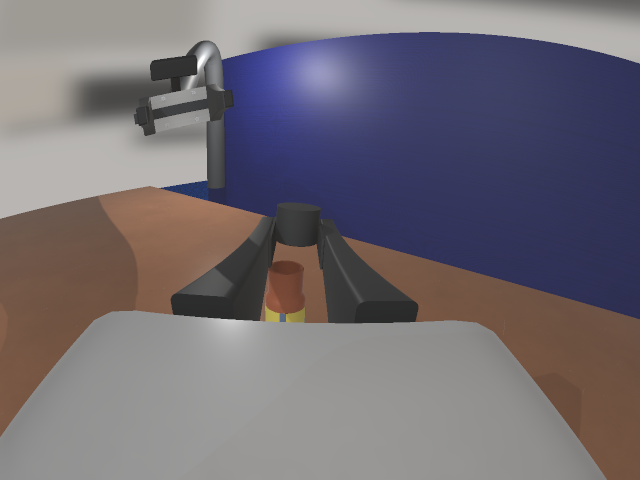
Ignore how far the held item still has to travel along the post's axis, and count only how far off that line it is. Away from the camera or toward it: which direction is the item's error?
Away from the camera.

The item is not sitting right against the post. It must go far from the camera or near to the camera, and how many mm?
Near to the camera, by 9.9 mm.

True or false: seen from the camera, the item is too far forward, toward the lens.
False

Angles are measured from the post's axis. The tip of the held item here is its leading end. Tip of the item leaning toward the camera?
Yes

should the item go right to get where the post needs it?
no

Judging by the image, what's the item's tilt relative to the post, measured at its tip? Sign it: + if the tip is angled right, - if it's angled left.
-3°

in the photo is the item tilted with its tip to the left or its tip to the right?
left

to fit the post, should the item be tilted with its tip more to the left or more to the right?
right
